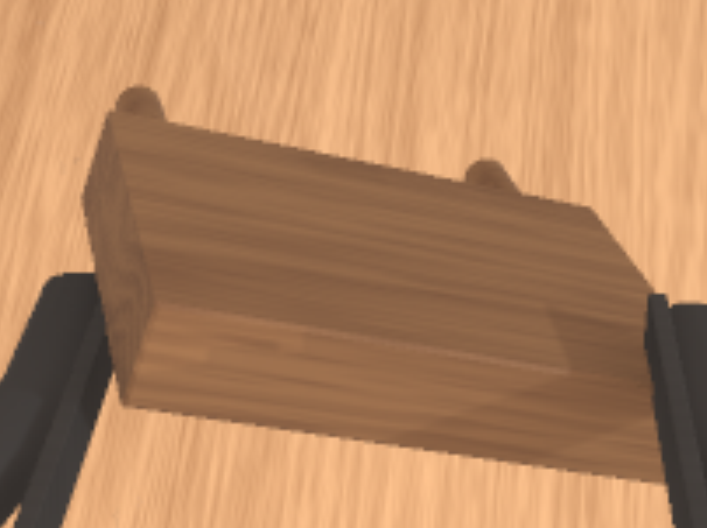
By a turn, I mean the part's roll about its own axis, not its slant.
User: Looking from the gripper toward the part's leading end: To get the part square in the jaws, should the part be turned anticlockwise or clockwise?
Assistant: Anticlockwise
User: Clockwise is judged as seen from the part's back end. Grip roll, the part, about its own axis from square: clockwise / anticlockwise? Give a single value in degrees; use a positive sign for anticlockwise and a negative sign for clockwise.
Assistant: -18
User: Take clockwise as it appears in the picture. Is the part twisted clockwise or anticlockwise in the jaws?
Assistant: Clockwise
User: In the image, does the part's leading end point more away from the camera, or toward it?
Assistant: Away
